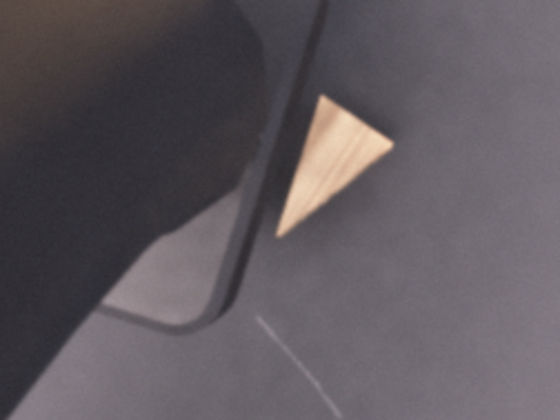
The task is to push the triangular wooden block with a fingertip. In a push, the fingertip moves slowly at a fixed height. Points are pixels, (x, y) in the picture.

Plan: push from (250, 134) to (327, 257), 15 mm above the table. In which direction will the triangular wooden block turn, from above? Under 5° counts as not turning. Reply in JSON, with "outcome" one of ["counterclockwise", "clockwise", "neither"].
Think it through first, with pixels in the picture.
In the picture, it goes mostly down.
The center of mass is at (331, 160).
The push's line passes left of the center of mass.
Pushing down, left of the center of mass, turns it counterclockwise.
Answer: {"outcome": "counterclockwise"}
